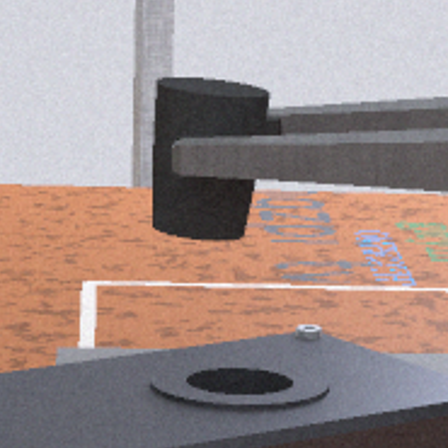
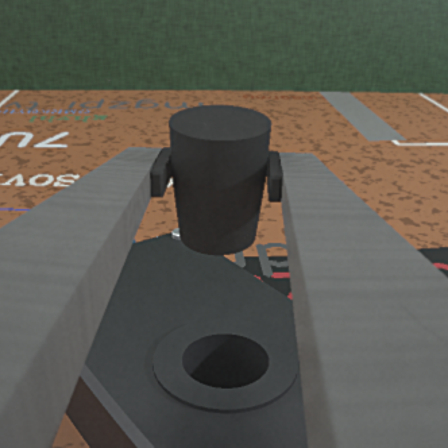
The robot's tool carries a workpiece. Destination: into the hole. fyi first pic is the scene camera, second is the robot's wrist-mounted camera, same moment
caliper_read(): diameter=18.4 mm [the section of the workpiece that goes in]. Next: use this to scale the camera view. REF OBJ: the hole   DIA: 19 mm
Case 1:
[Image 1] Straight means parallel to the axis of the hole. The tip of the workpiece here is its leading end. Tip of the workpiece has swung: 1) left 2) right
1

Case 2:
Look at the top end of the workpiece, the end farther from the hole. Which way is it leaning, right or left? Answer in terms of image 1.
Right

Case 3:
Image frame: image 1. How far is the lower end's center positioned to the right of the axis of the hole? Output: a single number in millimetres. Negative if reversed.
-8

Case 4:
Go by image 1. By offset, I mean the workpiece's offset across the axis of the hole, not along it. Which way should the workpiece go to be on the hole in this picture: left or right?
right

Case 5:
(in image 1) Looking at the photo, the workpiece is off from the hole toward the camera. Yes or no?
Yes

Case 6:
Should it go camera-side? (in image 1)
No.
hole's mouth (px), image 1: (239, 381)
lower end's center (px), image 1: (198, 231)
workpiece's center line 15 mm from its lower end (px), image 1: (207, 145)
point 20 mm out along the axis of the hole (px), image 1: (243, 270)
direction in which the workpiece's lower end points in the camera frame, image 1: [-0.11, 0.95, 0.28]
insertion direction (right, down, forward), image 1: [-0.04, 0.96, 0.28]
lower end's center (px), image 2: (217, 234)
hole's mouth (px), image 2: (225, 359)
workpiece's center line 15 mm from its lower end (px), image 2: (219, 169)
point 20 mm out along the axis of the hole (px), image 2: (227, 283)
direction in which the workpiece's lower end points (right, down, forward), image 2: [-0.03, 0.94, 0.35]
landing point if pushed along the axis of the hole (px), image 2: (215, 338)
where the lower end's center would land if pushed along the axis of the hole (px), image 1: (194, 382)
